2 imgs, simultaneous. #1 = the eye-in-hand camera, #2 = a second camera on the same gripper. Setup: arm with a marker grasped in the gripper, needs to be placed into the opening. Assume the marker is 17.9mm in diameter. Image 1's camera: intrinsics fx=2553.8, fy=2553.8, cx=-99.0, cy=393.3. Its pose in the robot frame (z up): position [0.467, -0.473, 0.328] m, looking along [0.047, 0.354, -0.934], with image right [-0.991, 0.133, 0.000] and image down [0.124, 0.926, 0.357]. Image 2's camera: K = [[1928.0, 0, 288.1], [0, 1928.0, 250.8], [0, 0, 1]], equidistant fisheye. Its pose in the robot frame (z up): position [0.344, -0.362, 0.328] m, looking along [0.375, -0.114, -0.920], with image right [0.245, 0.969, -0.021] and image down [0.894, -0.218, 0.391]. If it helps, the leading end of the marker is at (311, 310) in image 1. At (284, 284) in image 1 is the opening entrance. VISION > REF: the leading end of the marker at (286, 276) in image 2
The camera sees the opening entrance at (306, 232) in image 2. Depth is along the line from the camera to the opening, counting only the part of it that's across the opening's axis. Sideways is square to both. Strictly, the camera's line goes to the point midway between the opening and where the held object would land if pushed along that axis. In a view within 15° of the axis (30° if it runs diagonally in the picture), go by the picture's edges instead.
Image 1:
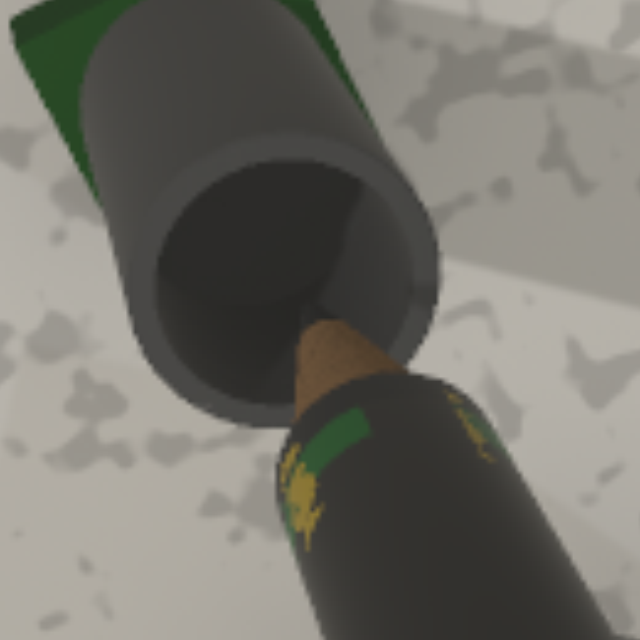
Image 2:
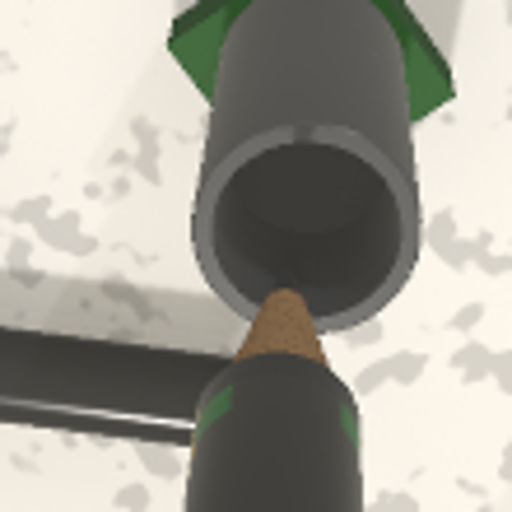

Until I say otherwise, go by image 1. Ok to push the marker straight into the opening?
Yes. It's lined up and straight, so guide it straight in.

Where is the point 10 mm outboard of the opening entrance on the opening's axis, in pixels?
(298, 317)

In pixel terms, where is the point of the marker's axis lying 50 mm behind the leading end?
(411, 528)

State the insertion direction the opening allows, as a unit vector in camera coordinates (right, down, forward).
[0.00, -0.36, 0.93]

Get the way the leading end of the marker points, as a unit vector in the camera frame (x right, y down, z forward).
[0.00, -0.36, 0.93]

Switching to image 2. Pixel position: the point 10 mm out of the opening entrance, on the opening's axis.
(305, 261)

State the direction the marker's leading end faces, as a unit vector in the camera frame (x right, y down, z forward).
[0.02, -0.39, 0.92]

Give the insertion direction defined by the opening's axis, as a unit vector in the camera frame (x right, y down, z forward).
[0.02, -0.39, 0.92]

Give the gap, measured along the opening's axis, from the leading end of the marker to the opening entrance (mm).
14.9 mm

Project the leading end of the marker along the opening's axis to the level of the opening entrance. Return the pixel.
(288, 231)

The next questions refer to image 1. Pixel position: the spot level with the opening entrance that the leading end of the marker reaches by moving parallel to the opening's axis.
(288, 261)
